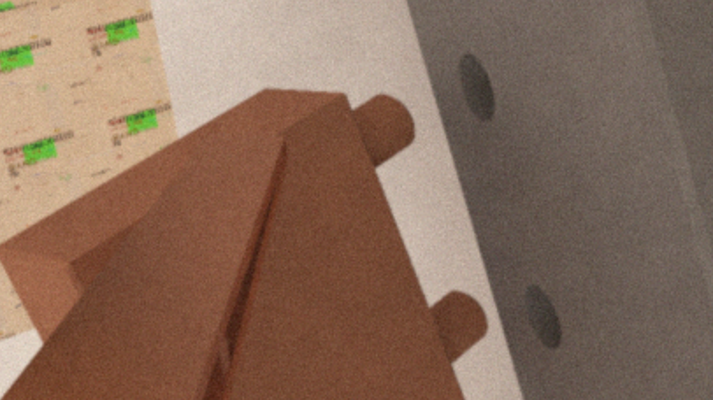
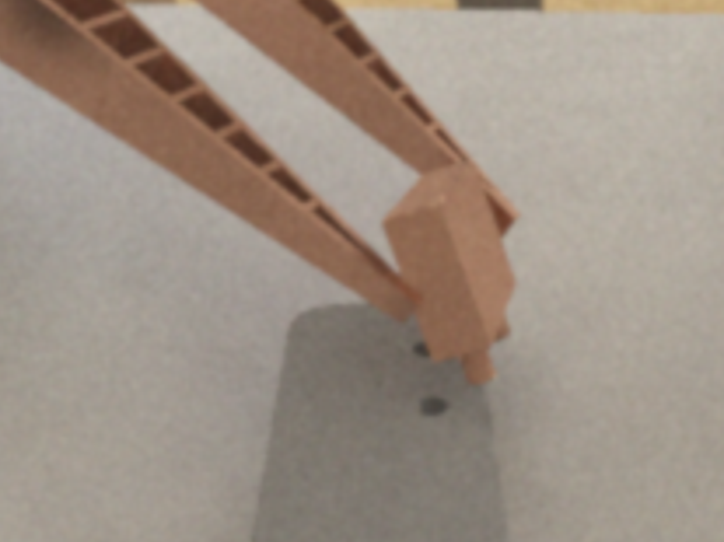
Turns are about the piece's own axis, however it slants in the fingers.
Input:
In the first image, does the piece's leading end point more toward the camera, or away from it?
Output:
Away
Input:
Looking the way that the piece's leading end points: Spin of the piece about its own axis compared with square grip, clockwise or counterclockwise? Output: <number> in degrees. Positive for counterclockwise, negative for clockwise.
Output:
21.4
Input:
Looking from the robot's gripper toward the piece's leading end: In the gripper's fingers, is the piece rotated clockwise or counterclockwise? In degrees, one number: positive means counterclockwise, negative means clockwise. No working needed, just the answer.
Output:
21.4
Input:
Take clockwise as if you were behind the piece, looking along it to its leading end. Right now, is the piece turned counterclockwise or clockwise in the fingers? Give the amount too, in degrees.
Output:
Counterclockwise, 21.4 deg
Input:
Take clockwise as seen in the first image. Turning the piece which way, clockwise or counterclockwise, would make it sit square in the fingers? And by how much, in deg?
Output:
Clockwise, 21.4 deg
